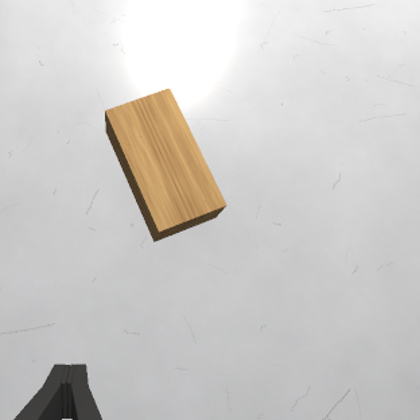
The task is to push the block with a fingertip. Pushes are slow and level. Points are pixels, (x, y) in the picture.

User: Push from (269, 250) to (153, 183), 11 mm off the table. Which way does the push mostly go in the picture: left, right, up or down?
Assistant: left

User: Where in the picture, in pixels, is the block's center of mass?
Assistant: (161, 165)

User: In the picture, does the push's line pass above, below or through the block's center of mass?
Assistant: Below it

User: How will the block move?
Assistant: It slides, and turns clockwise by about 20° (seen from above).
